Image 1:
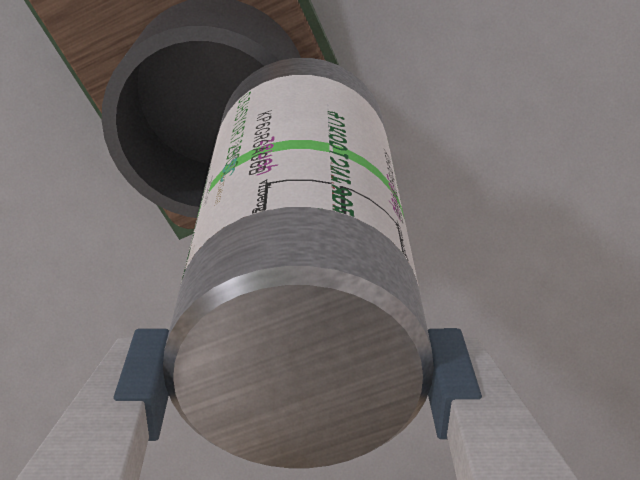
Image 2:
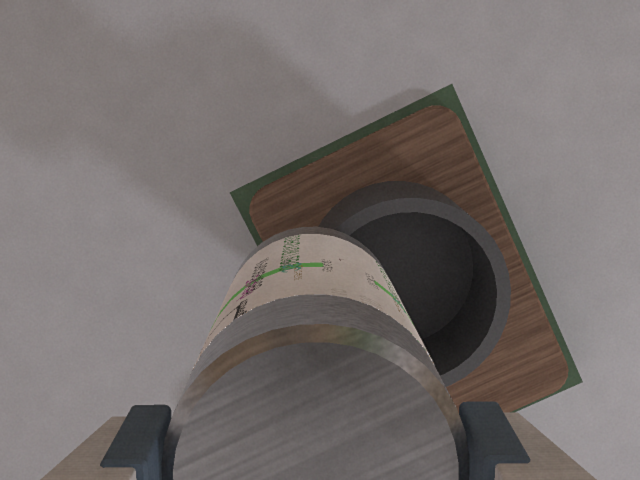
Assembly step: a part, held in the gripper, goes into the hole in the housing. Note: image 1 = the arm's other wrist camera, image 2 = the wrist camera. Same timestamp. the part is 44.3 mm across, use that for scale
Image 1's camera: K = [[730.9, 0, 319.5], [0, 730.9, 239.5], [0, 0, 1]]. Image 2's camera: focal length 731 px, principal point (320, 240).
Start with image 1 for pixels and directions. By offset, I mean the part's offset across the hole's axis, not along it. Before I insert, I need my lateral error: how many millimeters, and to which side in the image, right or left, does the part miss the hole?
27 mm, right

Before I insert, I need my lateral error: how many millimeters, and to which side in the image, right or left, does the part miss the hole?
27 mm, right

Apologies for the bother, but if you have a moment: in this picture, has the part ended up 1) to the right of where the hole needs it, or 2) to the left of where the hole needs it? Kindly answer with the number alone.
1

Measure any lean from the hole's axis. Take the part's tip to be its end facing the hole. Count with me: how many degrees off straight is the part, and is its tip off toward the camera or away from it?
3 degrees, toward the camera.

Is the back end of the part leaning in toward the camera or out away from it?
away

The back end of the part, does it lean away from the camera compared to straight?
Yes
